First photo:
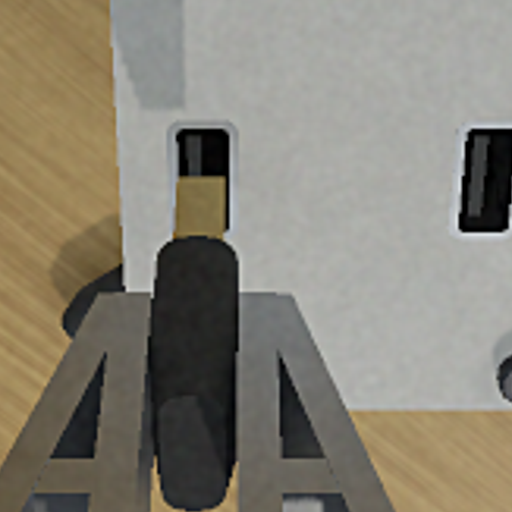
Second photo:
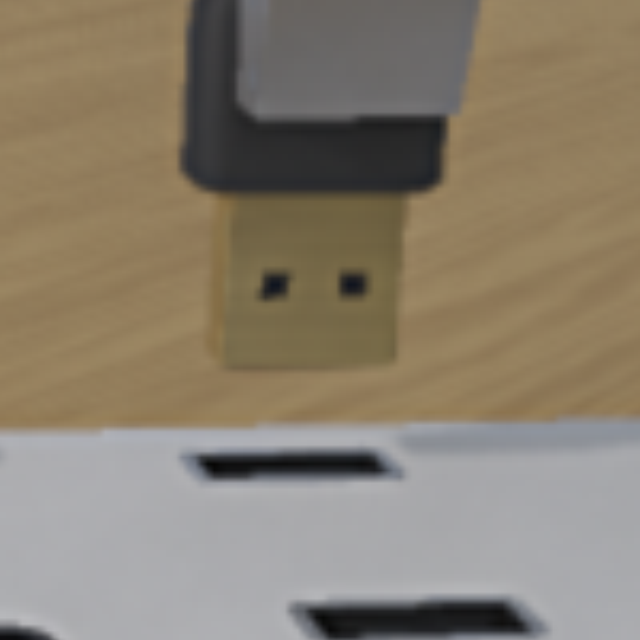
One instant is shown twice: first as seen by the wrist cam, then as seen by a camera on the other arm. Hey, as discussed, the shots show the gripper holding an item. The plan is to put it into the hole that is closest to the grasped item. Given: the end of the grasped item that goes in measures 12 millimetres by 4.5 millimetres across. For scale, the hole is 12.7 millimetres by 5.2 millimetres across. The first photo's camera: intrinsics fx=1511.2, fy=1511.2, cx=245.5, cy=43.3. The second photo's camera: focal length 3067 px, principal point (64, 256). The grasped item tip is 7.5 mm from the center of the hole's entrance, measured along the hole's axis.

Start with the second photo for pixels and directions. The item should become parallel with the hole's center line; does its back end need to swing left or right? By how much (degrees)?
left, 0.2 degrees
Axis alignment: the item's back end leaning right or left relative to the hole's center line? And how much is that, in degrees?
right, 0.2 degrees
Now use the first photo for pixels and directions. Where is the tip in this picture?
(201, 226)
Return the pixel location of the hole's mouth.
(203, 181)
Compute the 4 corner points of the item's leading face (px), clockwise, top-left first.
(176, 175), (224, 175), (225, 275), (179, 275)
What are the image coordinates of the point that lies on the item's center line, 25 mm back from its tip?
(194, 414)
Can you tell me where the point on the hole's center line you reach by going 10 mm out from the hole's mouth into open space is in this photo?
(201, 244)
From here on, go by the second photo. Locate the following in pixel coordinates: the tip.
(299, 359)
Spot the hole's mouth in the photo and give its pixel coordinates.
(291, 465)
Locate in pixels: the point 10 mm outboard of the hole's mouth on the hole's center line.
(300, 322)
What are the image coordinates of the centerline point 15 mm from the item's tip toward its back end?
(313, 139)
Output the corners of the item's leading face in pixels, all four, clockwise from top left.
(204, 350), (376, 348), (396, 367), (220, 370)
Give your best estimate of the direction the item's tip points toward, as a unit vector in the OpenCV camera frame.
[-0.04, 0.97, 0.25]
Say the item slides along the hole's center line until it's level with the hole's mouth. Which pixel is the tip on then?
(293, 465)
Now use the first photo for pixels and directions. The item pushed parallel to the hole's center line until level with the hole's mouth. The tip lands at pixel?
(203, 180)
